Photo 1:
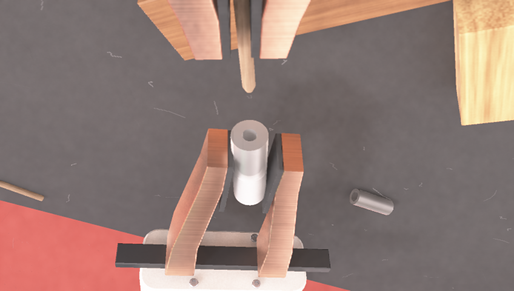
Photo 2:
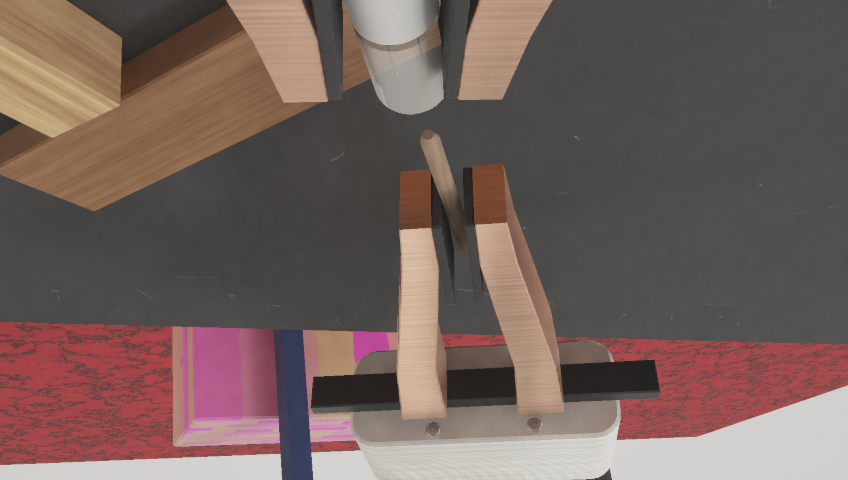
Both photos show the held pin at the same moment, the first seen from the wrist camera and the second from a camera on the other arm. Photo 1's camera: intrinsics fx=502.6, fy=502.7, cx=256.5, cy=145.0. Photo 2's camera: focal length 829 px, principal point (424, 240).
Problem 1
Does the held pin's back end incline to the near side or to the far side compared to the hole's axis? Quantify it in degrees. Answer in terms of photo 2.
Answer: near side, 4.0°
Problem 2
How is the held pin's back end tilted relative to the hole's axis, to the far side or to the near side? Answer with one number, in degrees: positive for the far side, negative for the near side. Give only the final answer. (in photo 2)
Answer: -4.0
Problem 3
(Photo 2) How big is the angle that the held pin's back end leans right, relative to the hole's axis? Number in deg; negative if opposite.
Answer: 2.4
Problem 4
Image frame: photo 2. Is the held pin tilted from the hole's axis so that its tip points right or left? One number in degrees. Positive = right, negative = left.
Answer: -2.4
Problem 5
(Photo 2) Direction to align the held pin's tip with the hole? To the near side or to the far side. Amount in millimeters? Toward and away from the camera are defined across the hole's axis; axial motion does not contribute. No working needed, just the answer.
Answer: near side, 0.9 mm
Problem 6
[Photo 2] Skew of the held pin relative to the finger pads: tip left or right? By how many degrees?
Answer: left, 3.2°
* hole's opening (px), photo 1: (249, 135)
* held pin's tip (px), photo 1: (249, 89)
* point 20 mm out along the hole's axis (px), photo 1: (249, 100)
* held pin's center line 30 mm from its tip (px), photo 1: (243, 23)
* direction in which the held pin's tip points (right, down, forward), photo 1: [0.04, 0.51, 0.86]
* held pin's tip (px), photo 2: (428, 134)
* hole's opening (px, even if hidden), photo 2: (412, 79)
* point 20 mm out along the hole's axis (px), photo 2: (425, 129)
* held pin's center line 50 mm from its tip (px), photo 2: (460, 228)
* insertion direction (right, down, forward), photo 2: [-0.12, -0.32, -0.94]
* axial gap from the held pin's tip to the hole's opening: 24.1 mm
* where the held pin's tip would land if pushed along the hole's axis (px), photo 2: (412, 74)
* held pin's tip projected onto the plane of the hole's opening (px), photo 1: (249, 133)
